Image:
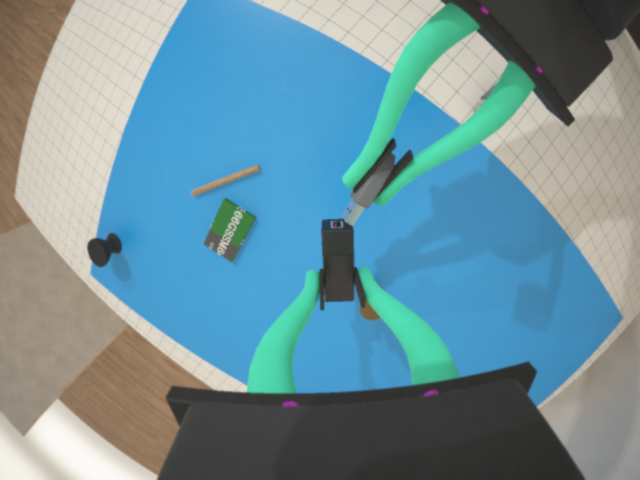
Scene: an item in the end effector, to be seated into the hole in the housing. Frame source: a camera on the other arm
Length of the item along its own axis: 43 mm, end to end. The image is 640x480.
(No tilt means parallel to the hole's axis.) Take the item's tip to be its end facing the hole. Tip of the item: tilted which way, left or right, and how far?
32.9° to the left

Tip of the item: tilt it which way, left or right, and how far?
32.9° to the right

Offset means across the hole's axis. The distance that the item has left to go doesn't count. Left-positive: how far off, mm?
-6 mm

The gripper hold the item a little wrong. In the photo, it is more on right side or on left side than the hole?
Right side

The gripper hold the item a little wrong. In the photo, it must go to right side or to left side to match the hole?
Left side
